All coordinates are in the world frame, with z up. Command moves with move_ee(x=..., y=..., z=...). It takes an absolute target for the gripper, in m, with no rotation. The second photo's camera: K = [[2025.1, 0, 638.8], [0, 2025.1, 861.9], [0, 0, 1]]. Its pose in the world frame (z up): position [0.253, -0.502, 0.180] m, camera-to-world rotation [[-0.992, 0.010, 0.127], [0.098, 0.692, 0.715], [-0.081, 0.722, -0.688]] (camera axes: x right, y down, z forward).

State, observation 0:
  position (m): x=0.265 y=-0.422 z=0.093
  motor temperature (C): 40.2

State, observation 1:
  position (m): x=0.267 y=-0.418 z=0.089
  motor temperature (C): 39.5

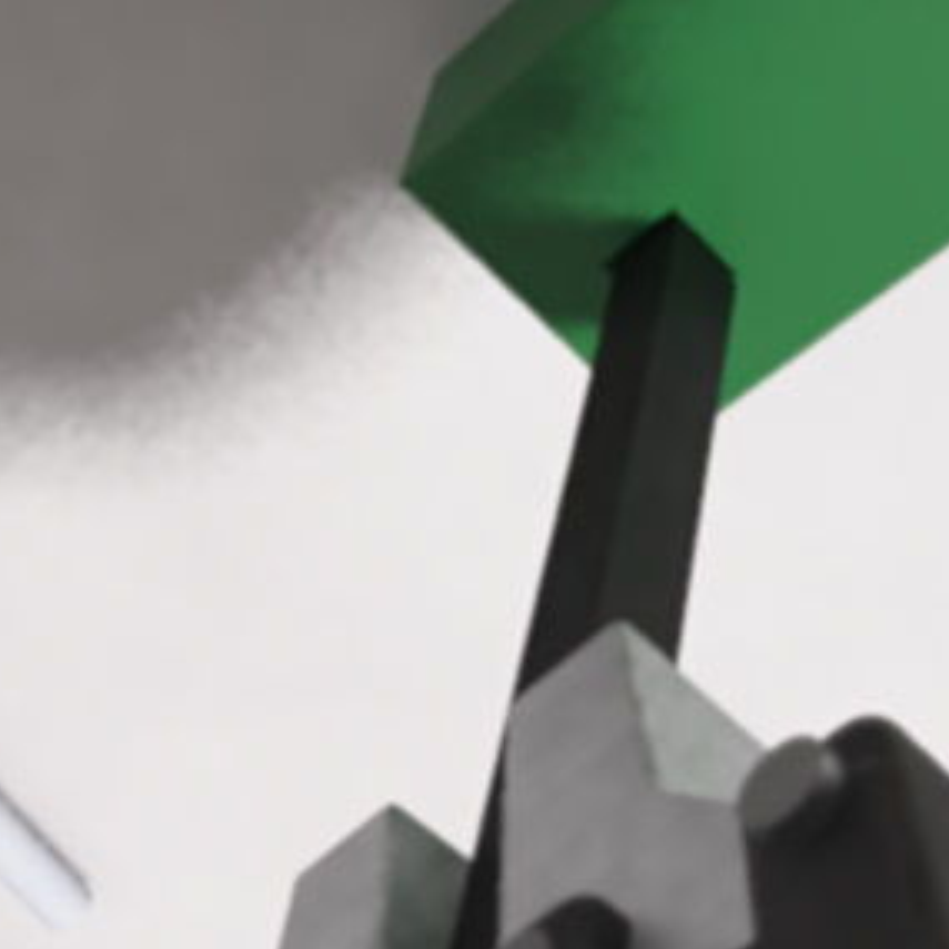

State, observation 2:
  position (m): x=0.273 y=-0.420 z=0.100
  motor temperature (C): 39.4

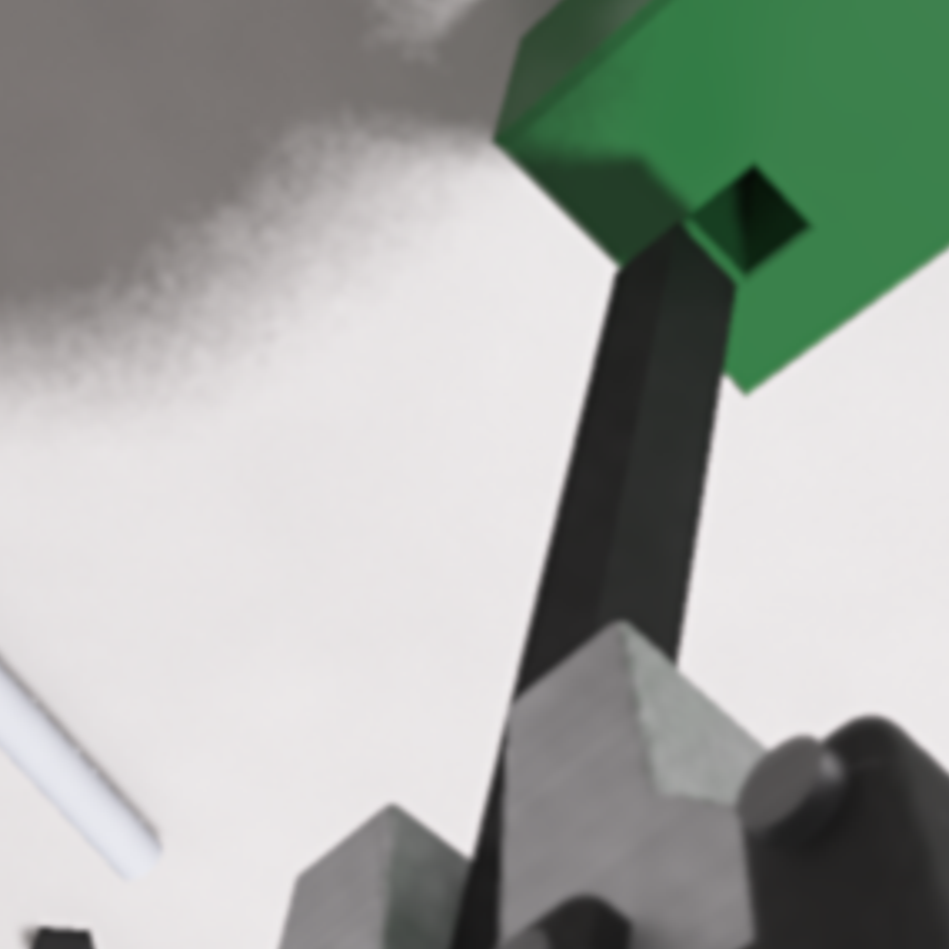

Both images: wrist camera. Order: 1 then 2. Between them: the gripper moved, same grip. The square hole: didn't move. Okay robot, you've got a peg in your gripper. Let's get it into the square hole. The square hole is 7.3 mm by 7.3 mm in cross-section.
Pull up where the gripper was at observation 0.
x=0.265 y=-0.422 z=0.093
